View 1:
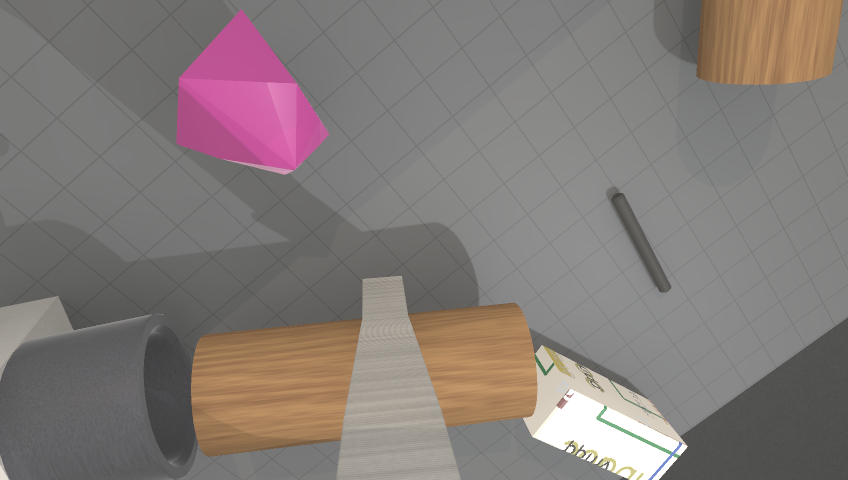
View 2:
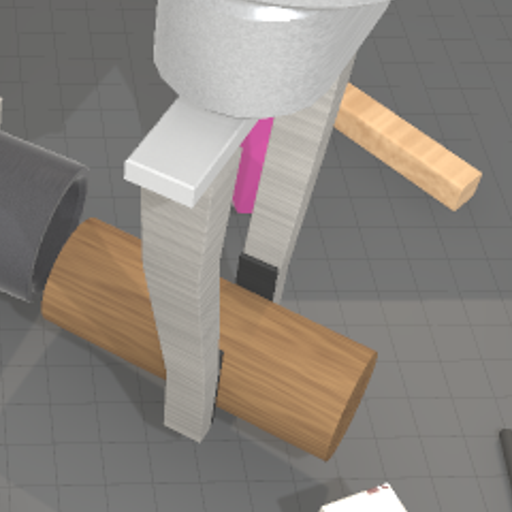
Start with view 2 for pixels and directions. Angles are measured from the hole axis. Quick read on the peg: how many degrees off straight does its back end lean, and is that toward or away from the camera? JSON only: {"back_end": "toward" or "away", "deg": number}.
{"back_end": "toward", "deg": 6}

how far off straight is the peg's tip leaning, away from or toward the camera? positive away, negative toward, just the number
+6°

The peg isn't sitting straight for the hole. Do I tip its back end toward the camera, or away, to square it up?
Away

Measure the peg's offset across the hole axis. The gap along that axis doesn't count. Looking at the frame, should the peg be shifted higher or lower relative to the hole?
Higher

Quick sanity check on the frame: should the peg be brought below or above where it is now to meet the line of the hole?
Above

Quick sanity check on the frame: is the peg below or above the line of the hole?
Below

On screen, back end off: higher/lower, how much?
Lower, 3°
